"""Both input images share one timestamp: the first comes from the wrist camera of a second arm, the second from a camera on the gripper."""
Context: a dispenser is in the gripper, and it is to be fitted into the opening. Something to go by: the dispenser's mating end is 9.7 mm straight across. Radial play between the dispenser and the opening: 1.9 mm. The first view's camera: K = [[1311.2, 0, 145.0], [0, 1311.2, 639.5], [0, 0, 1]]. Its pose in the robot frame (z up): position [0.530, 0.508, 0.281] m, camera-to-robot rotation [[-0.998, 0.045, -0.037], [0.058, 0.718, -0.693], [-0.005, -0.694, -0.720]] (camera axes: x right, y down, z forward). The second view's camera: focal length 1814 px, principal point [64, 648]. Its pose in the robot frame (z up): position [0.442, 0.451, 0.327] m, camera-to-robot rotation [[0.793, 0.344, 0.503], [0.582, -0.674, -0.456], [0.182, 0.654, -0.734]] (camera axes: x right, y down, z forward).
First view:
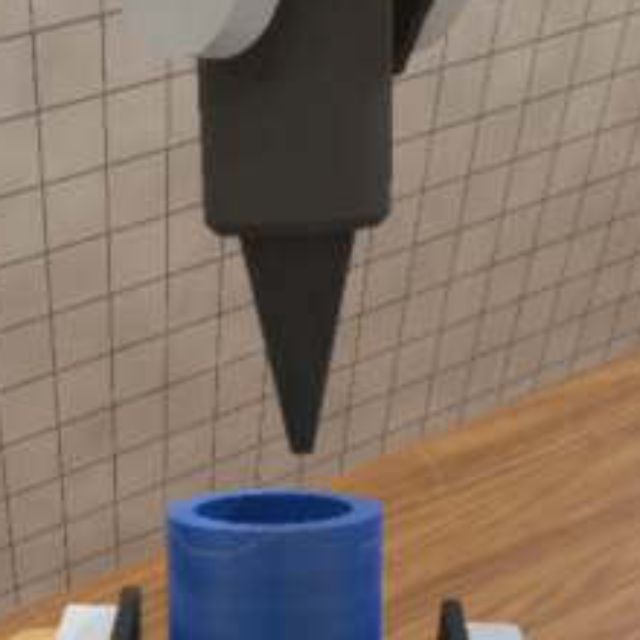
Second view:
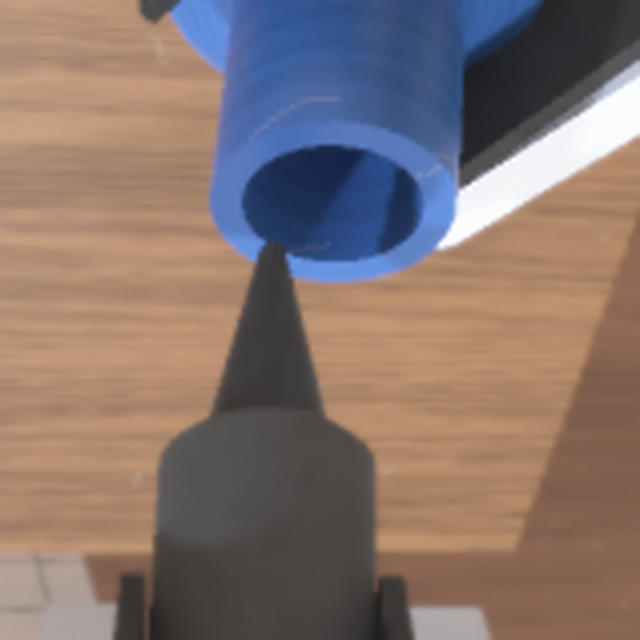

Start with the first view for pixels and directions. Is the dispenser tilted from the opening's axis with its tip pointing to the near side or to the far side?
Far side

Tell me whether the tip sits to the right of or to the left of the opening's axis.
Right

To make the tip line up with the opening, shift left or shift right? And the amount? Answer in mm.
2.5 mm left

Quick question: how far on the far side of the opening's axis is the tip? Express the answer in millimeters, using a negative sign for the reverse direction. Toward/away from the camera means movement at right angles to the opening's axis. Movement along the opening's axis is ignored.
3.3
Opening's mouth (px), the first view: [272, 508]
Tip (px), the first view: [301, 452]
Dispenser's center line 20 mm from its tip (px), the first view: [296, 207]
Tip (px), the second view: [272, 250]
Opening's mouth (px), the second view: [332, 206]
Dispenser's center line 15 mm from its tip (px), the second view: [267, 420]
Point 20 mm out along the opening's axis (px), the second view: [313, 434]
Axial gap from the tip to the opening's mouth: 4.2 mm
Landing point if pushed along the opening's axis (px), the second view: [276, 205]
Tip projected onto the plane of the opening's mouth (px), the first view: [301, 500]
